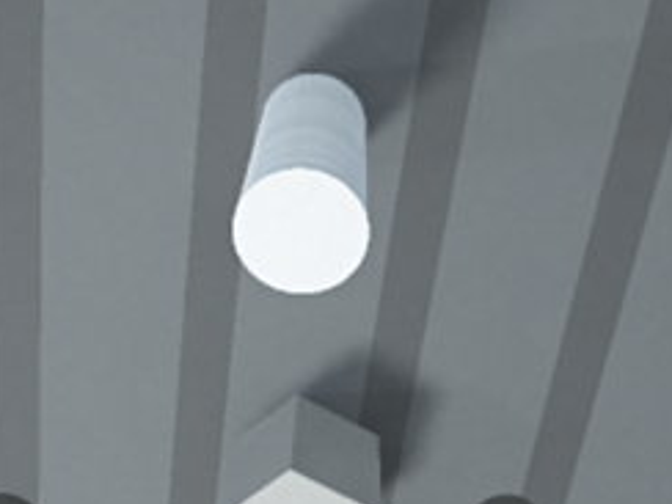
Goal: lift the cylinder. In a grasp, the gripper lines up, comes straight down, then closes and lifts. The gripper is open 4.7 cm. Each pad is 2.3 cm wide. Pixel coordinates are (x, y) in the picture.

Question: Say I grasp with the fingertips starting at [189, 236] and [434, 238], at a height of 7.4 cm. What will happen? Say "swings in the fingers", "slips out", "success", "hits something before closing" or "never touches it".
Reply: never touches it
